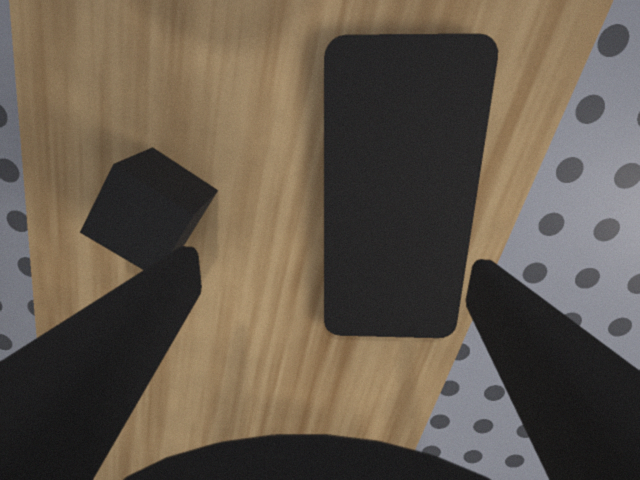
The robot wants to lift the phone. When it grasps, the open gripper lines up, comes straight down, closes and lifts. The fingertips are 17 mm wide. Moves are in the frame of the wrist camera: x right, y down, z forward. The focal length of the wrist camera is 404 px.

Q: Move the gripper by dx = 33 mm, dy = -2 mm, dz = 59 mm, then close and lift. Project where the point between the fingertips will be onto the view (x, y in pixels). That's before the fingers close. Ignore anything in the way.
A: [403, 260]

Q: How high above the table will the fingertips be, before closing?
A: 19 mm

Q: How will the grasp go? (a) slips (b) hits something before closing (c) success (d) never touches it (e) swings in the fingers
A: d
